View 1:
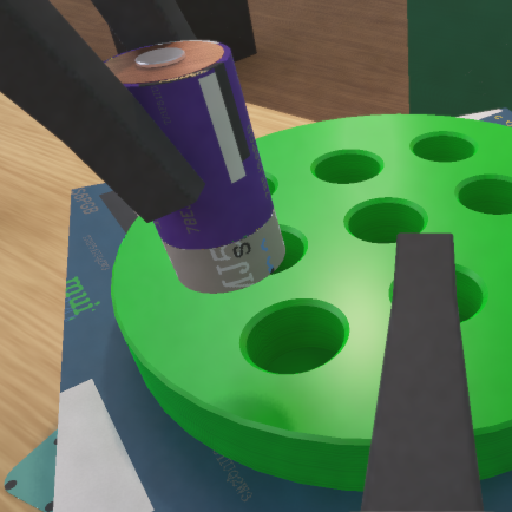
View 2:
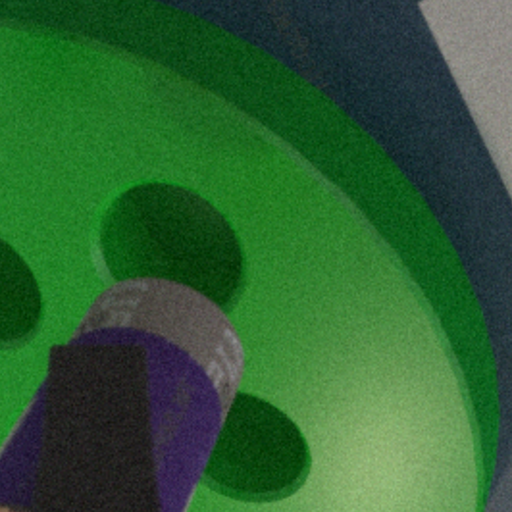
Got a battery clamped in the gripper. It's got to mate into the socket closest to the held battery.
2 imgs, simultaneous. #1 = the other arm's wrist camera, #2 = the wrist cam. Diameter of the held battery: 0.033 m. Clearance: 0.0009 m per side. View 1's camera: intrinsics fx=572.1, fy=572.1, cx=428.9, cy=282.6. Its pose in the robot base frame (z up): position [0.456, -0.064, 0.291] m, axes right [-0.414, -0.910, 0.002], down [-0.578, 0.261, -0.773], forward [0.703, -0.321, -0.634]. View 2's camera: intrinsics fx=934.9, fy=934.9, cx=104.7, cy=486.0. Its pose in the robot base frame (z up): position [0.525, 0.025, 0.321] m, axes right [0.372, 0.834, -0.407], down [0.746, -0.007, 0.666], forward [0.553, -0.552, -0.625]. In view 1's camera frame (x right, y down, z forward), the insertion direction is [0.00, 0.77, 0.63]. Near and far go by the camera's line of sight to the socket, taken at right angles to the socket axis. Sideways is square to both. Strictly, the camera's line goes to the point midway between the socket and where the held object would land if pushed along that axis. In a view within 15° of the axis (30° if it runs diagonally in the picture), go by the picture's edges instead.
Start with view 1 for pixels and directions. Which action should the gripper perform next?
Tilt the battery's back end 4° to the right, pivoting on its tip. Move the battery 14 mm to the right. Then guide it straight in.
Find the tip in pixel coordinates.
(232, 259)
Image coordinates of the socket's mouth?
(295, 333)
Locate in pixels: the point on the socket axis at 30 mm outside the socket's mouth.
(281, 267)
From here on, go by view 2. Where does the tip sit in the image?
(162, 349)
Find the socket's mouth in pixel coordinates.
(166, 258)
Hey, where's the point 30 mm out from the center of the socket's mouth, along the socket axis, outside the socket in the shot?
(113, 332)
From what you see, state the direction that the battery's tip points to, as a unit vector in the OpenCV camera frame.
[0.35, -0.68, 0.64]
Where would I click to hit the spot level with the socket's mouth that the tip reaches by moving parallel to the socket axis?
(223, 255)
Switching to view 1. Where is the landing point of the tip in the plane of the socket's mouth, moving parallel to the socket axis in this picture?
(254, 342)
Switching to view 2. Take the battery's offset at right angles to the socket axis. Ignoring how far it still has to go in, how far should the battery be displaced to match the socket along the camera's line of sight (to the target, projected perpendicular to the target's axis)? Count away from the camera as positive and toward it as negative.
+10 mm
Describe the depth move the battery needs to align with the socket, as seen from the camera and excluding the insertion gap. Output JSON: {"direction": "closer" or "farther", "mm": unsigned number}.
{"direction": "farther", "mm": 10}
